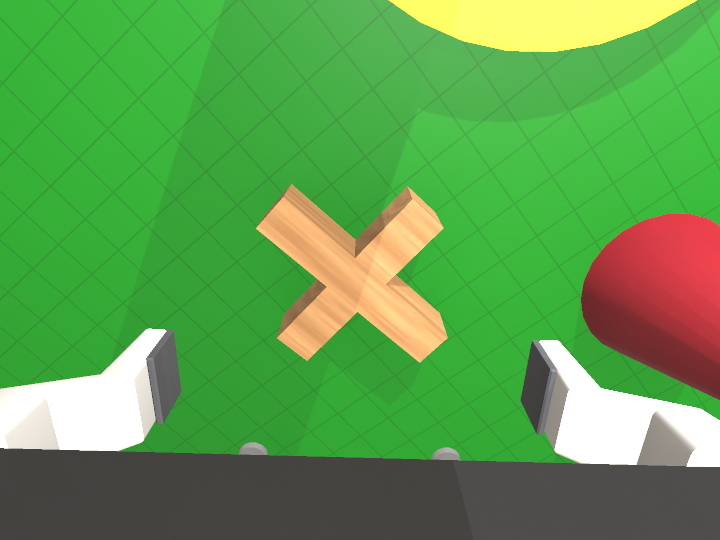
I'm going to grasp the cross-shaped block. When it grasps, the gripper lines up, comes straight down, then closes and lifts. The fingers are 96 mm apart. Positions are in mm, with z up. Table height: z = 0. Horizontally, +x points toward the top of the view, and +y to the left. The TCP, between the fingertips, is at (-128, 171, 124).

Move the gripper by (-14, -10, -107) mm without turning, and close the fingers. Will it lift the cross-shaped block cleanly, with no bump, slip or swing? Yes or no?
Yes
